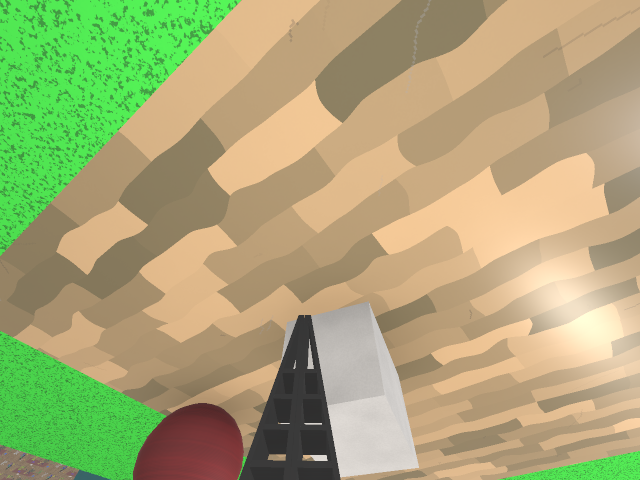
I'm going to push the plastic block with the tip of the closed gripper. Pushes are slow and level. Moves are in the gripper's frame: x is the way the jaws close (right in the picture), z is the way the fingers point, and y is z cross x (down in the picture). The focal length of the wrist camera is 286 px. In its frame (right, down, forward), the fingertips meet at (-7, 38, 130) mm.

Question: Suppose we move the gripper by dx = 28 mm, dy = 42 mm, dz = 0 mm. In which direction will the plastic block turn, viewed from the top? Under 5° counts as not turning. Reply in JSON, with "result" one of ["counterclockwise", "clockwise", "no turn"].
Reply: {"result": "clockwise"}
